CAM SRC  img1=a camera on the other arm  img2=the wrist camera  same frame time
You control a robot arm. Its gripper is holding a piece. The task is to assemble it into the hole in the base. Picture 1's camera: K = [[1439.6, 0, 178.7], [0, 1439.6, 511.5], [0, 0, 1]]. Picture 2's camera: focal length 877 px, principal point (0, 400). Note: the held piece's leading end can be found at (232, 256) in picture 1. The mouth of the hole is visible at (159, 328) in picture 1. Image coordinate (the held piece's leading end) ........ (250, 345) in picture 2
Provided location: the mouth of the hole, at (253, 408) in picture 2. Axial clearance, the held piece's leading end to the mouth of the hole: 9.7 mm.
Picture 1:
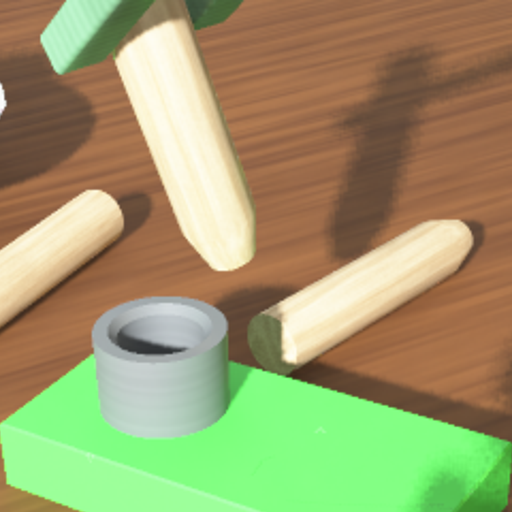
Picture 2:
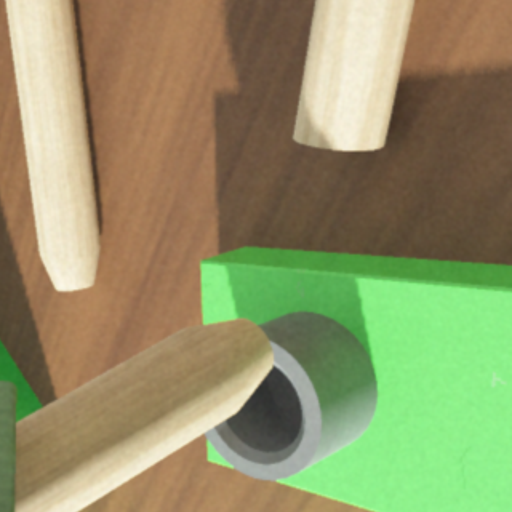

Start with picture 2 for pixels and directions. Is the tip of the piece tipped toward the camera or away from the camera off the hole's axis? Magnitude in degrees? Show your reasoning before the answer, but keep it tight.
If it were straight, the piece would be seen about 40° from end-on
It's seen about 56° from end-on
Its rear end leans 56 - 40 = 16° away from the camera, so its tip points toward the camera
Answer: Toward, 16°
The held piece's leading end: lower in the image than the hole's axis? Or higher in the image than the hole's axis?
Higher
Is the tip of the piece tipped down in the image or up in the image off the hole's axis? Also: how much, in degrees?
Up, 7°
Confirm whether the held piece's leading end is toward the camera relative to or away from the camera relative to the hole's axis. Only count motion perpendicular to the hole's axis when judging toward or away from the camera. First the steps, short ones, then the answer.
Picture 2: tip at (250, 345), hole at (253, 408)
Picture 1: tip at (232, 256), hole at (159, 328)
Let g be the gap along the axis, d the offset away from picture 2's camera, and s the offset downward in picture 2
s ≈ -8.8 mm
In picture 2 it looks -3.6 mm out along the axis: 0.66 g + 0.75 d + 0.03 s = -3.6
In picture 1 it looks 14.0 mm across the axis (right is positive): -0.99 d - 0.12 s = 14.0
Solving: g = 9.8 mm, d = -13.1 mm
Answer: Toward
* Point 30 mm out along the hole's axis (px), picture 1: (148, 171)
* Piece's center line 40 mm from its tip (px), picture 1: (158, 55)
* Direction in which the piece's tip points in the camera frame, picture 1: [0.33, 0.70, 0.64]
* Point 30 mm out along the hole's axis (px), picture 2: (121, 470)
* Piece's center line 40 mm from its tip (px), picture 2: (20, 482)
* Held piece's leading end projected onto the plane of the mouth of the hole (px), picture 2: (291, 329)
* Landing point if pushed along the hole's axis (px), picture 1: (234, 304)
